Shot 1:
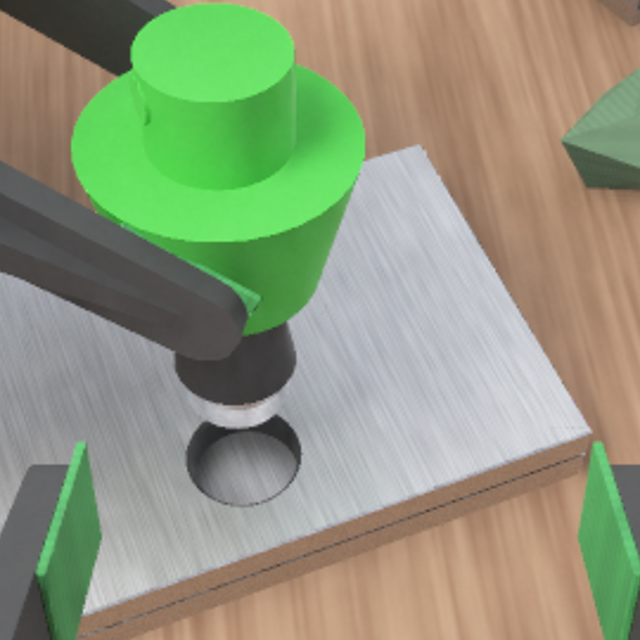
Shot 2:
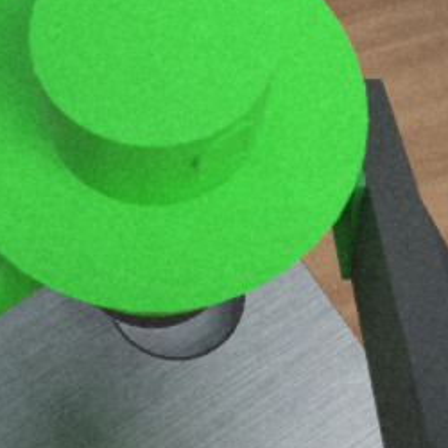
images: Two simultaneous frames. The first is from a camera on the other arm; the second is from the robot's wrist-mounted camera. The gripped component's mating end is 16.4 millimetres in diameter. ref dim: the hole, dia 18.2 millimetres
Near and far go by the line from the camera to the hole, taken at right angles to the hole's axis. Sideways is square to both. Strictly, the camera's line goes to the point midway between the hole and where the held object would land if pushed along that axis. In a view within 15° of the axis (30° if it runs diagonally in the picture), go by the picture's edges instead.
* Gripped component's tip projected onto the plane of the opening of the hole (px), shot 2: (142, 296)
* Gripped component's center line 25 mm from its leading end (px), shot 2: (153, 200)
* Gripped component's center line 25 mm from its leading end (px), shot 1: (229, 277)
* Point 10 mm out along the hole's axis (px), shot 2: (185, 269)
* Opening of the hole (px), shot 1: (243, 455)

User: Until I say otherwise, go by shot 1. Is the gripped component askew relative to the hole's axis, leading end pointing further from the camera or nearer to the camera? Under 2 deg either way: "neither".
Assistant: Nearer

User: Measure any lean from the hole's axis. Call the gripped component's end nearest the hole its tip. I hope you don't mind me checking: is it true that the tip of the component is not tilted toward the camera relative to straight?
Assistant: No
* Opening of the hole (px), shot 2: (175, 289)
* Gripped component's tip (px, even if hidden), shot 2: (152, 269)
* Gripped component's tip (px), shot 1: (237, 390)
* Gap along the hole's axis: 12.8 mm

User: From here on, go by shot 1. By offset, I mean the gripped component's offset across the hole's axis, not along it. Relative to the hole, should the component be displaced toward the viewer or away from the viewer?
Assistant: Toward the viewer

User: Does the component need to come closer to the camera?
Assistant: Yes.
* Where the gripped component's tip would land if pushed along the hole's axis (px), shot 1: (243, 432)
